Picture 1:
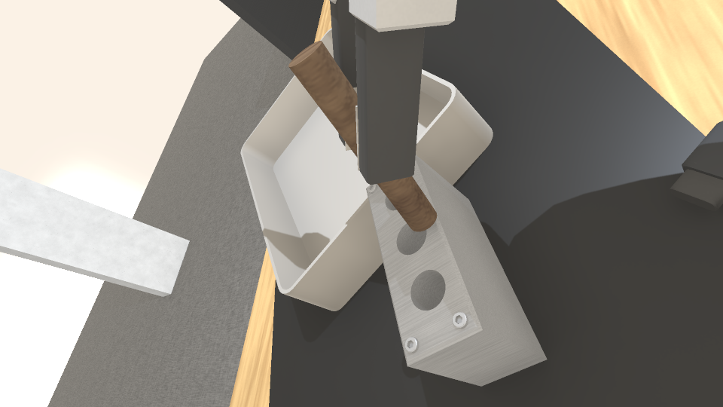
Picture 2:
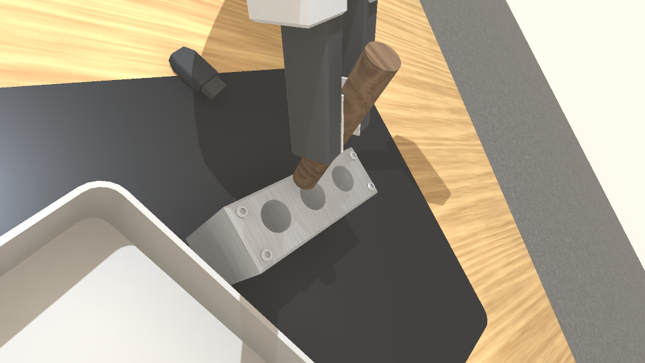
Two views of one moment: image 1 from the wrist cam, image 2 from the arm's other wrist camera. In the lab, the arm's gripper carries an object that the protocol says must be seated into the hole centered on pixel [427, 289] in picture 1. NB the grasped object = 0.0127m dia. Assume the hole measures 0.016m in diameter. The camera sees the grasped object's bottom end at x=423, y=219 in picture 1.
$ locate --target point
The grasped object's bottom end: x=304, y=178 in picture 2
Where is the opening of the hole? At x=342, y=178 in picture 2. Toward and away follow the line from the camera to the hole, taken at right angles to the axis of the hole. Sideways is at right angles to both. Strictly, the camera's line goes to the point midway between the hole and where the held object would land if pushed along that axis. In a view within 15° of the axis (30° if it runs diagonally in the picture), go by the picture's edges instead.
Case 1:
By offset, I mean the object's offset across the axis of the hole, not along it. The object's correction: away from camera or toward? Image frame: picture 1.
Toward the camera.
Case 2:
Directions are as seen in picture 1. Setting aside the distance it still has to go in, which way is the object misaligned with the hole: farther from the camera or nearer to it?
Farther
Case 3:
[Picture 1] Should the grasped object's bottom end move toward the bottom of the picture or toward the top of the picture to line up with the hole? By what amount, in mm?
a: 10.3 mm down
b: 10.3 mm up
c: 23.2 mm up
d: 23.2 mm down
d
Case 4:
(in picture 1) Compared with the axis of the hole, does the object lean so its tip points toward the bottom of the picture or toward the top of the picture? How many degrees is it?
down, 16°
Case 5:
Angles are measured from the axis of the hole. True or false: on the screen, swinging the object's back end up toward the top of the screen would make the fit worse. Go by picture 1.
True
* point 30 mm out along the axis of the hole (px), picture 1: x=376, y=264
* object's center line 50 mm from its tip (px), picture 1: x=359, y=129
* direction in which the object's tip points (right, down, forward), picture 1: [0.53, 0.65, 0.54]
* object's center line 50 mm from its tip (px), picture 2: x=344, y=117
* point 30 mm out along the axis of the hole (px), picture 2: x=380, y=156
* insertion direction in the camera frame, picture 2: [-0.59, 0.37, 0.72]
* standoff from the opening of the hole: 3.0 mm
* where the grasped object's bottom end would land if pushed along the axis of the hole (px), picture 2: x=301, y=180
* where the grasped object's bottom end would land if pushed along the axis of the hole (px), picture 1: x=427, y=222
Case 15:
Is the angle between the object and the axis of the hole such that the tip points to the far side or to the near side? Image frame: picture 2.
far side
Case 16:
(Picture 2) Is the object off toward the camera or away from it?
toward
